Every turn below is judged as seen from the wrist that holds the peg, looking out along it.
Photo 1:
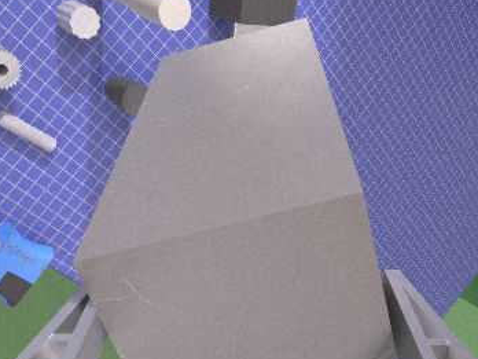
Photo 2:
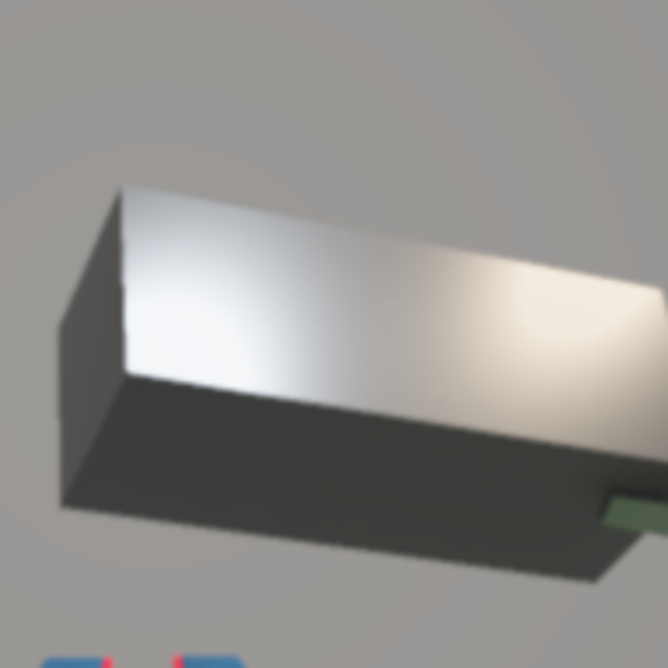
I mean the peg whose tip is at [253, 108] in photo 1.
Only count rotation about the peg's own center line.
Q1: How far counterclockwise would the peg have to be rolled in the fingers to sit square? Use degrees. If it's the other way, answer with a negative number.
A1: -17

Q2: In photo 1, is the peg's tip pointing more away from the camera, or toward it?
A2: away
